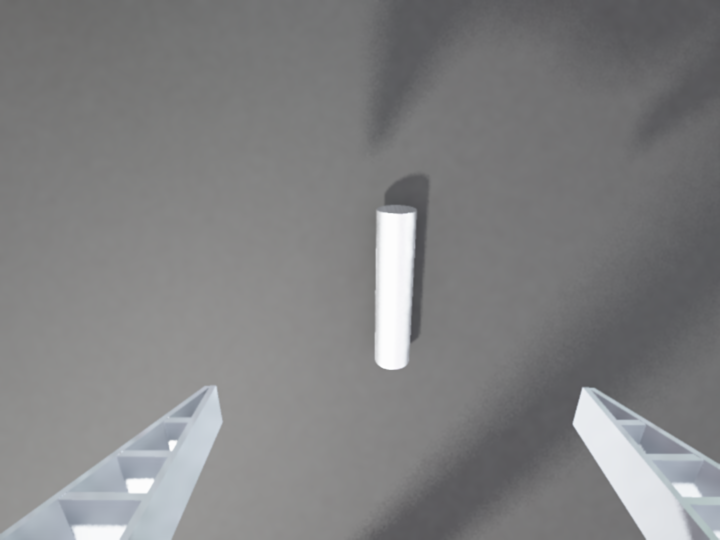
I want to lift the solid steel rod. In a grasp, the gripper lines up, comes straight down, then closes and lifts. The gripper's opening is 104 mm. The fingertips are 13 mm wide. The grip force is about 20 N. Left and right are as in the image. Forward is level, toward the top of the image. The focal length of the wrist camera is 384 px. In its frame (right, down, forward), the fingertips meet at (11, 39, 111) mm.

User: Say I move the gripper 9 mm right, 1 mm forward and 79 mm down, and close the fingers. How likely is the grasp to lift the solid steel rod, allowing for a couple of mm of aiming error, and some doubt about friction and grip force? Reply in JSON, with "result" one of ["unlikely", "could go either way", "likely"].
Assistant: {"result": "likely"}

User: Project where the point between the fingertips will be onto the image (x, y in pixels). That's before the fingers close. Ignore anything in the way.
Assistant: (402, 286)

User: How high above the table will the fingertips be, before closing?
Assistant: 7 mm
